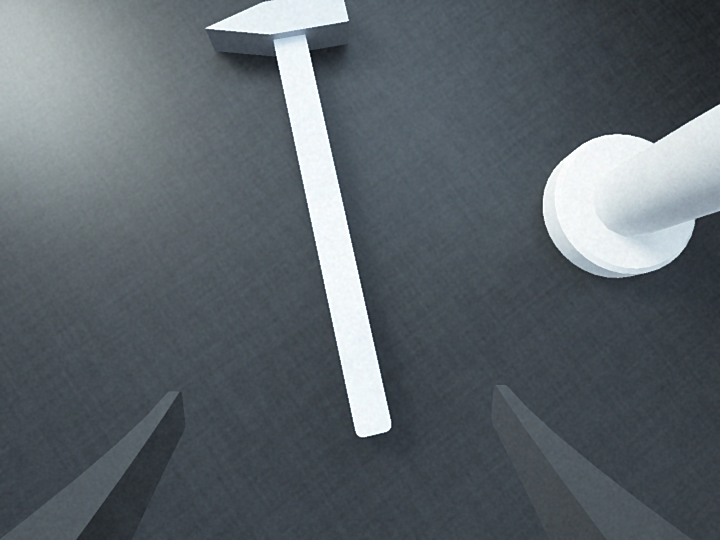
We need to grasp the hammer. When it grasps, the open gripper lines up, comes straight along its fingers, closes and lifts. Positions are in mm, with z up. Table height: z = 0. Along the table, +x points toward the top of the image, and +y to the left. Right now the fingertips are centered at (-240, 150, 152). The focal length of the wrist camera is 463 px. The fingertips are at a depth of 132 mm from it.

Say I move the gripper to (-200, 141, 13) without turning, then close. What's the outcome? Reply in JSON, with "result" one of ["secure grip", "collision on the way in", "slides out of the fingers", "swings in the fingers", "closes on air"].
{"result": "swings in the fingers"}

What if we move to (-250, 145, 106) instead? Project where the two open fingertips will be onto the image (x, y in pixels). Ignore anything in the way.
(237, 418) and (469, 413)

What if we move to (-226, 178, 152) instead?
(86, 359) and (396, 354)

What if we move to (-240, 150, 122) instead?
(212, 396) and (465, 391)

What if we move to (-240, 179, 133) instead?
(110, 400) and (386, 395)

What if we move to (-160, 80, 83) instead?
(398, 207) and (585, 207)

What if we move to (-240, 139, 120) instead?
(246, 395) and (494, 390)

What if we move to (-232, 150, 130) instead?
(207, 373) and (470, 369)
